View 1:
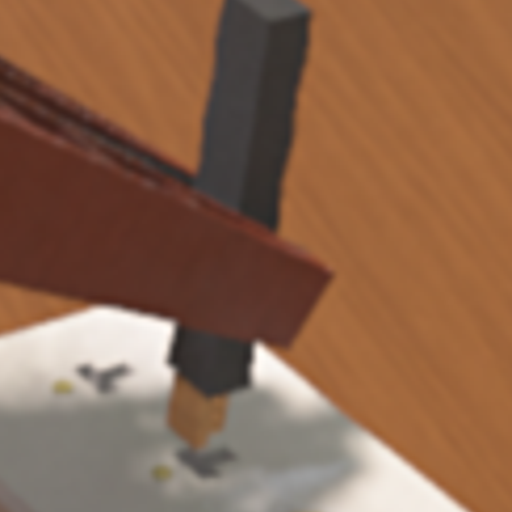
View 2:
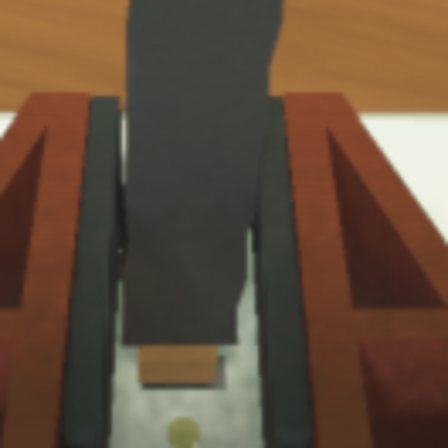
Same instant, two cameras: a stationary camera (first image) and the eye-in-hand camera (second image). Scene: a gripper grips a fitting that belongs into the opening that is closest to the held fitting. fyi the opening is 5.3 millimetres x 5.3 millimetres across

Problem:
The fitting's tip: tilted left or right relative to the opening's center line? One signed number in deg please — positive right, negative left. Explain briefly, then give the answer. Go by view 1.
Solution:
Tip at [199, 432]
30 mm back along its center line: [244, 153]
If it were straight, that would be at [226, 150]
The difference has a component of 17.9 px right
At about 11.15 px/mm, that's 17.9 / 11.15 = 1.6 mm
Its back end leans asin(1.6 / 30) = 3° that way, so its tip points left
Answer: -3
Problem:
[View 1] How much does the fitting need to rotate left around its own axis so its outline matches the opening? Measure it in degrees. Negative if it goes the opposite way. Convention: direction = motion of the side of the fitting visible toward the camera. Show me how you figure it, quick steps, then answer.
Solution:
Across its tip, its midline runs from [179, 438] to [218, 426]
Matched to the opening, that would run from [179, 438] to [219, 427]
So it's rolled about 2° right
Answer: 2
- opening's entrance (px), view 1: [209, 459]
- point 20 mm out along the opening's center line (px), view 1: [227, 275]
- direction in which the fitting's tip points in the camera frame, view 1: [-0.13, 0.84, 0.52]
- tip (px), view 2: [174, 348]
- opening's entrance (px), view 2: [183, 349]
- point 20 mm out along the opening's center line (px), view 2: [184, 211]
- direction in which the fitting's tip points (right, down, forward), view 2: [-0.04, 0.61, 0.79]
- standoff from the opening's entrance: 3.0 mm
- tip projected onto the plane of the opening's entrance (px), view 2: [174, 366]
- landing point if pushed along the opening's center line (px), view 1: [196, 459]
